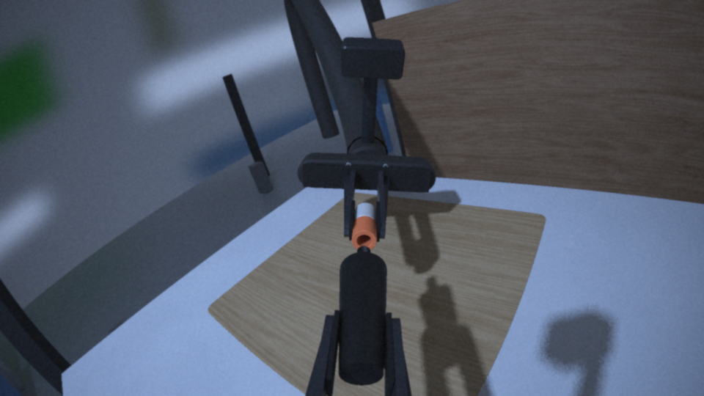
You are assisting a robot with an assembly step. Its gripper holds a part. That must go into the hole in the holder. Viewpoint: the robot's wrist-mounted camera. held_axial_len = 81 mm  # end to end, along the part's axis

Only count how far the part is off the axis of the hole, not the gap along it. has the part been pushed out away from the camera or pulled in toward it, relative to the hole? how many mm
pulled in toward the camera, 4.5 mm
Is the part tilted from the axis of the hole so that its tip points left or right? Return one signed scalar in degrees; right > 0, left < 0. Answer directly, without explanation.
-1
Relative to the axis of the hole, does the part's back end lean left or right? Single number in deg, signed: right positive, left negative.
+1
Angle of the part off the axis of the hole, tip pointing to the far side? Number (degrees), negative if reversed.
0
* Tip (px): [363, 251]
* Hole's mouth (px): [364, 241]
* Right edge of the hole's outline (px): [371, 241]
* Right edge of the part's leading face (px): [370, 251]
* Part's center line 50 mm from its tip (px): [362, 315]
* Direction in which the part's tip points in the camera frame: [0.05, -0.44, 0.90]
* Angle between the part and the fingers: 1 degree
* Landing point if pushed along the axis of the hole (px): [364, 235]
